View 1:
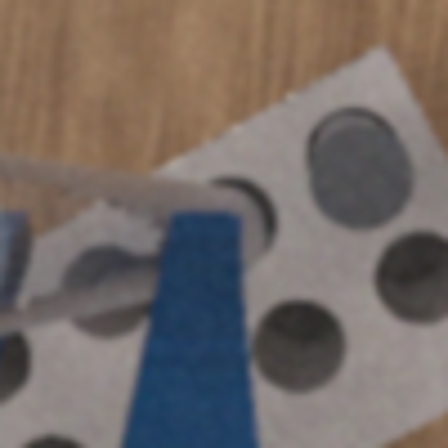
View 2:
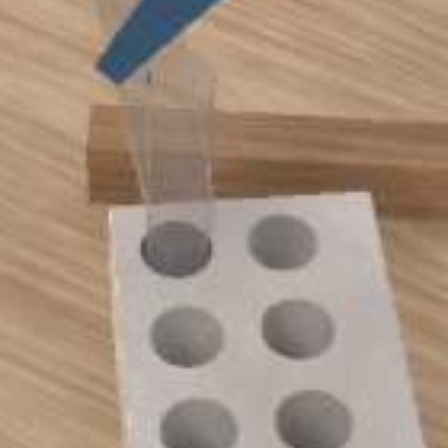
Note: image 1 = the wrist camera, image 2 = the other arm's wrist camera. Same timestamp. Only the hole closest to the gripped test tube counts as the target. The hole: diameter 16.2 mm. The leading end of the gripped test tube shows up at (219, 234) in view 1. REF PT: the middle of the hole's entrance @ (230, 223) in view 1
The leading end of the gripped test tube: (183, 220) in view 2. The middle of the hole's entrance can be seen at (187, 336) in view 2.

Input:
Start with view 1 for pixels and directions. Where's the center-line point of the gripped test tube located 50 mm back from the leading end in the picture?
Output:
(115, 238)
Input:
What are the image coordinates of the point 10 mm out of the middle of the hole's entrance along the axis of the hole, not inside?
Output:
(225, 230)
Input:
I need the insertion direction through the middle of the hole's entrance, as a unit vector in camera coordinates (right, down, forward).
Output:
[0.00, -0.02, 1.00]
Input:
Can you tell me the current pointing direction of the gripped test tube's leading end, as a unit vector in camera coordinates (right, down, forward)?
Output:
[0.11, 0.09, 0.99]
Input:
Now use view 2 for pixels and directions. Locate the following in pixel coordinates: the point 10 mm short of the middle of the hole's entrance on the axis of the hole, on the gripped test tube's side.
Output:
(188, 308)
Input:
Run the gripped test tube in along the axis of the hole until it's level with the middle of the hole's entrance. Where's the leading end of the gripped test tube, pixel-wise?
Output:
(179, 327)
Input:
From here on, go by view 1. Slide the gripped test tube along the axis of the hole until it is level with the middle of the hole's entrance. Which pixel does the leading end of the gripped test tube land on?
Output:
(239, 209)
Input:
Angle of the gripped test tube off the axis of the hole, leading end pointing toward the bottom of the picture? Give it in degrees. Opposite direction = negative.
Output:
6
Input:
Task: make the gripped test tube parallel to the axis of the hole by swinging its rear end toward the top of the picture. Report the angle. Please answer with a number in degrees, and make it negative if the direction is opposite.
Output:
-6
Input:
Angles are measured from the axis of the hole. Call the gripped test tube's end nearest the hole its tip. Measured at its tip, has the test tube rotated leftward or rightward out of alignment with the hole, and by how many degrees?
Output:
Rightward, 7°
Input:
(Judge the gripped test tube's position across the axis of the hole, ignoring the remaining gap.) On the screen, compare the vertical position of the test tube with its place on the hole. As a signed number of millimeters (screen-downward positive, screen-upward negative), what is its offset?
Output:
-2.4 mm
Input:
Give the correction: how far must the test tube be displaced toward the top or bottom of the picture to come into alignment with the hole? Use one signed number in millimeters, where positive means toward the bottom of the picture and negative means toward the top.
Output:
+2.4 mm
